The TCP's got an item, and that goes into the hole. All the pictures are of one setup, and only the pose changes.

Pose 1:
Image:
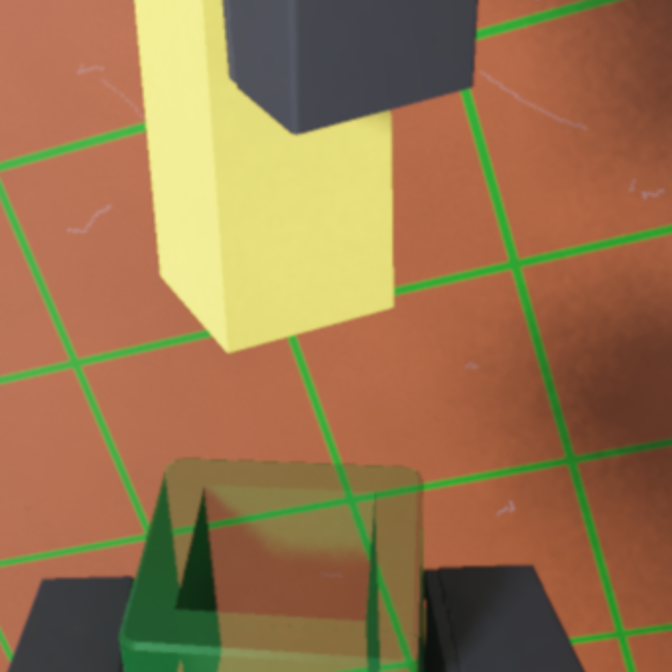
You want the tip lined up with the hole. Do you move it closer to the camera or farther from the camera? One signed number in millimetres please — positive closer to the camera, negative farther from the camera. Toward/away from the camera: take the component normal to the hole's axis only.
4.8
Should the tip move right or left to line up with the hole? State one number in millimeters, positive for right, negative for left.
-1.0
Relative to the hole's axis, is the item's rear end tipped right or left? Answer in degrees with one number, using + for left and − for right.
-1
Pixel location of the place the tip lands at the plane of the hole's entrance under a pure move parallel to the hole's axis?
x=288, y=507

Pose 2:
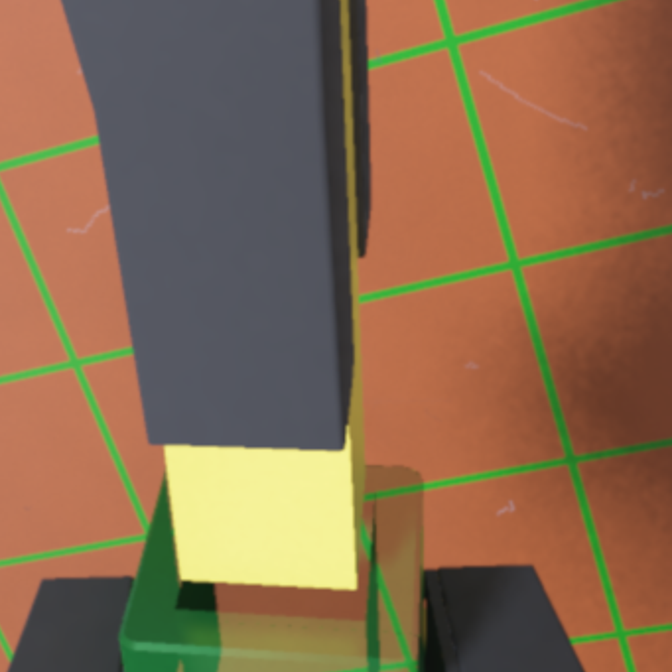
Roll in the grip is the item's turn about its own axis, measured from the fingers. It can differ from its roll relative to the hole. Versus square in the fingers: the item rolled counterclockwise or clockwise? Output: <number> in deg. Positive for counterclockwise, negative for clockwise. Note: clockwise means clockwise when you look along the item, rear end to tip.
0
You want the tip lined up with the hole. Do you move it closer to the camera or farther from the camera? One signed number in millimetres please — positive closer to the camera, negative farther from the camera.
0.0
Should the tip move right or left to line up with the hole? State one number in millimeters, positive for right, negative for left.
0.0
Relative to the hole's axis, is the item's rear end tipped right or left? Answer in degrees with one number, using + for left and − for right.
0
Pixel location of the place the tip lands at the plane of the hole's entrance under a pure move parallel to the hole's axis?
x=279, y=548

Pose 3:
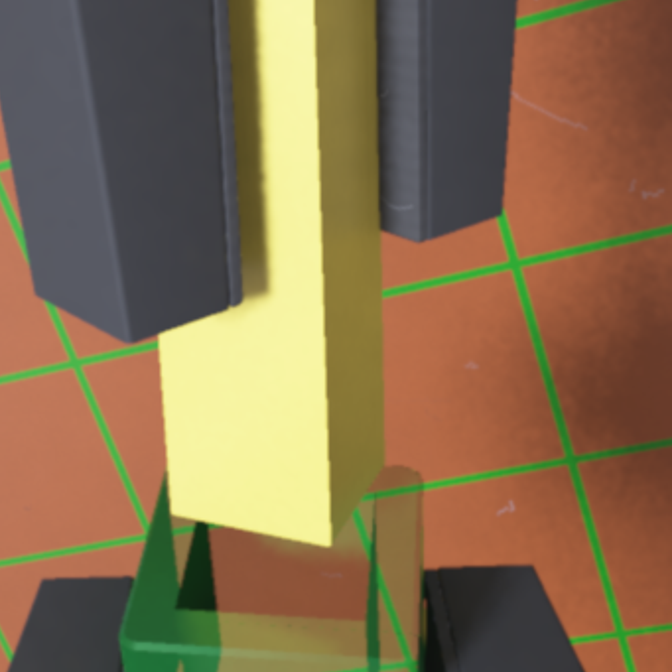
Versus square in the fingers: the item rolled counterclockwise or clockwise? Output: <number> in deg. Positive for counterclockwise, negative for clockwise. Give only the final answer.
28
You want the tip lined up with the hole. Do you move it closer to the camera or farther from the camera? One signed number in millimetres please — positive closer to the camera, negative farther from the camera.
2.9
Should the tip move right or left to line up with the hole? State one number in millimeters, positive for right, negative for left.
-0.5
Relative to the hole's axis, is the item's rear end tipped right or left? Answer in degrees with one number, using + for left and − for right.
-2
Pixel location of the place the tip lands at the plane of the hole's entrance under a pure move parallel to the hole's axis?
x=283, y=522

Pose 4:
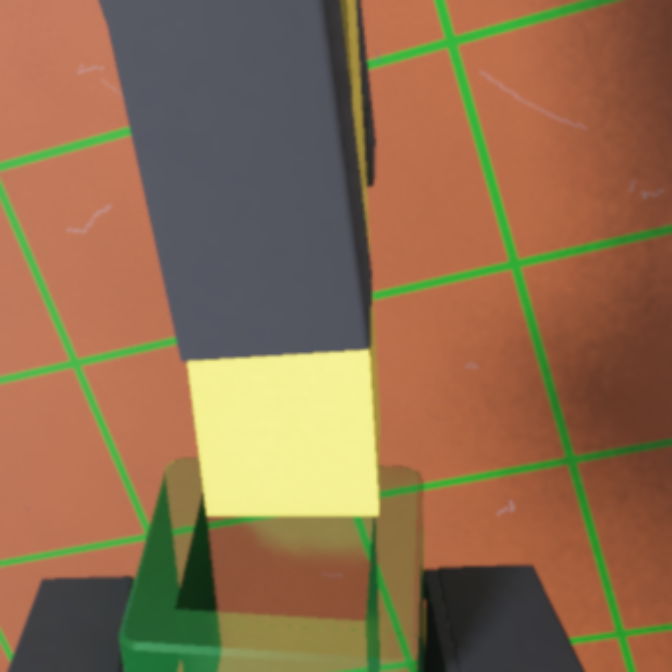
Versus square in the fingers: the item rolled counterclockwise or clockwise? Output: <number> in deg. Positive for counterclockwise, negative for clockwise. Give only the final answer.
0
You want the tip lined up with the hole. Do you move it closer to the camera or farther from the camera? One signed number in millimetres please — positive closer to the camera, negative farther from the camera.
4.3
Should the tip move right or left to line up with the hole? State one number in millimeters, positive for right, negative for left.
-1.9
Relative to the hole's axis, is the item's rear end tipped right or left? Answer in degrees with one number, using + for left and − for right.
1
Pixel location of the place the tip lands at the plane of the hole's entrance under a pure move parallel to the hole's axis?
x=300, y=510

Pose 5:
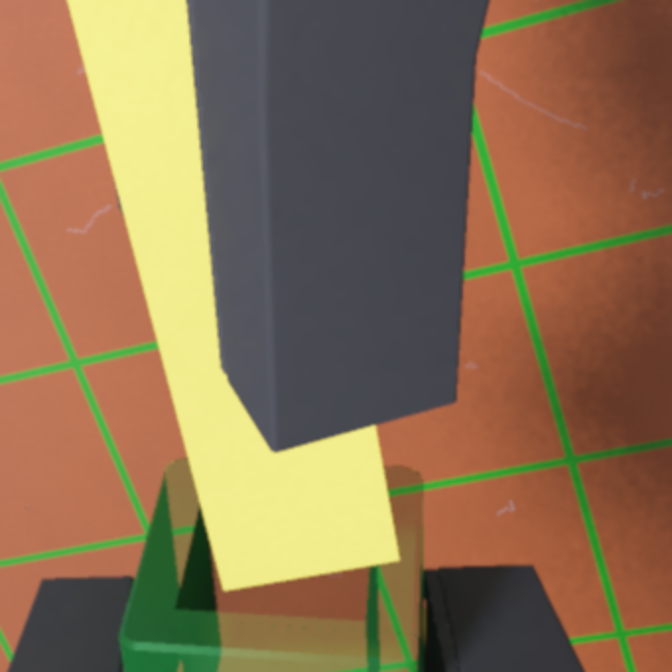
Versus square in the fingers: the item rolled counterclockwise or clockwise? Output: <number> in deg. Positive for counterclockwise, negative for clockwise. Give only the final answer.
-16
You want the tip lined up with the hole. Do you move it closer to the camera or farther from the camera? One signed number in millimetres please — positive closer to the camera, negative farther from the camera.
-0.5
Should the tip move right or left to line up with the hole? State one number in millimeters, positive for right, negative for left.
-2.0
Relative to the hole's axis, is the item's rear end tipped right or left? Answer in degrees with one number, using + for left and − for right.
7
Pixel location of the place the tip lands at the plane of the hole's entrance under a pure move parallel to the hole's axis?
x=304, y=551

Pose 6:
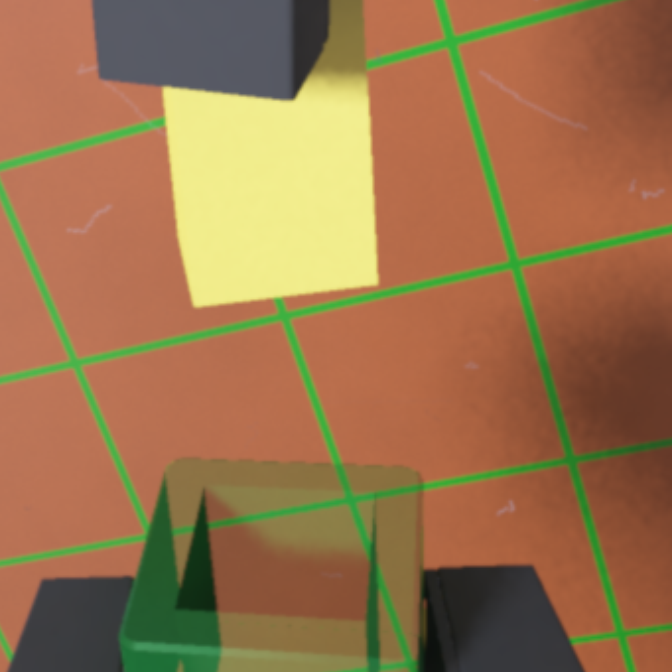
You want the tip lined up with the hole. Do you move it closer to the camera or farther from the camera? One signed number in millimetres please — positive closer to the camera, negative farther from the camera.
5.7
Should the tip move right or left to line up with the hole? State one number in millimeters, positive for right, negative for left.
-1.1
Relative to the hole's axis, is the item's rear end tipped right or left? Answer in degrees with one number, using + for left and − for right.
0
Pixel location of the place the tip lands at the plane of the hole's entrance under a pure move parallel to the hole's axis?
x=289, y=499
